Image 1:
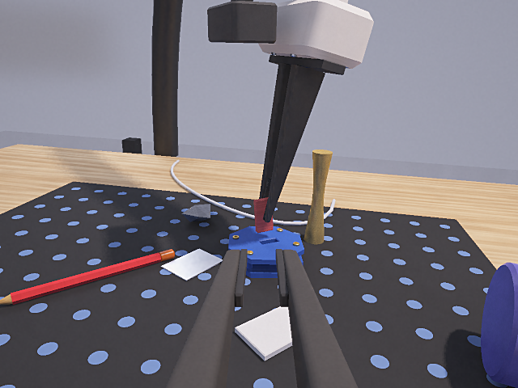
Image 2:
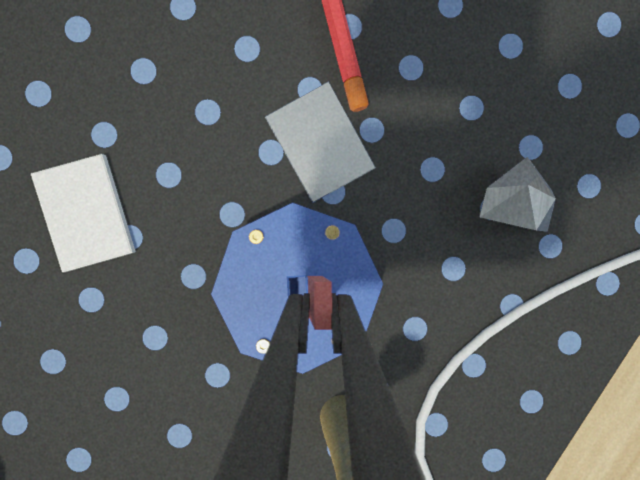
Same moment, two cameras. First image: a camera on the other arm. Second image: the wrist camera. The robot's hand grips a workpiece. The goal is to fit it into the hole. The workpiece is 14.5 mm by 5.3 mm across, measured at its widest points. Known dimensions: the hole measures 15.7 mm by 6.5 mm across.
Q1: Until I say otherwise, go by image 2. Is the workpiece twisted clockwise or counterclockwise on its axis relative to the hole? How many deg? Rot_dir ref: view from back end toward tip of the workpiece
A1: Clockwise, 3 degrees
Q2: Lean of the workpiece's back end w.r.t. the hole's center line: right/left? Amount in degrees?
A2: Right, 4 degrees
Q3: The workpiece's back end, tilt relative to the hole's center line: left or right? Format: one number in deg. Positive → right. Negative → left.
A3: 4
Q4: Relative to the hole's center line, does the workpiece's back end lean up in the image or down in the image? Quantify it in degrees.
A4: Up, 4 degrees
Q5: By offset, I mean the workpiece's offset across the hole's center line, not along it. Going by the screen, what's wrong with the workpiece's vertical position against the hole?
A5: It's high
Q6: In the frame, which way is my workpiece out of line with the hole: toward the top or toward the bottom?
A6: top
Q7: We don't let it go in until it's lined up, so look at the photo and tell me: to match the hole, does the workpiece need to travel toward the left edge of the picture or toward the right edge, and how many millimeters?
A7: Toward the left edge, 6 mm
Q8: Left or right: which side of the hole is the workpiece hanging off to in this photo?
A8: right
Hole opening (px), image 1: (269, 240)
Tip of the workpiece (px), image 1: (264, 230)
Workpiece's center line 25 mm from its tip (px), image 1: (263, 203)
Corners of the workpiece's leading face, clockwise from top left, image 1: (255, 231), (270, 228), (273, 230), (257, 233)
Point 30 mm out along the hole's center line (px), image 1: (270, 208)
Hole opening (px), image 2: (298, 297)
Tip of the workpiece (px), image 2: (314, 295)
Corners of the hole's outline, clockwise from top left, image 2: (288, 277), (305, 276), (307, 316), (290, 317)
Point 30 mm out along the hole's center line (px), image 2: (295, 315)
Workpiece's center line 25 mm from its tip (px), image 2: (322, 304)
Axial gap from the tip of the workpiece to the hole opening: 7 mm
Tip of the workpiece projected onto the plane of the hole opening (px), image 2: (314, 291)
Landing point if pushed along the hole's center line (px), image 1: (264, 238)
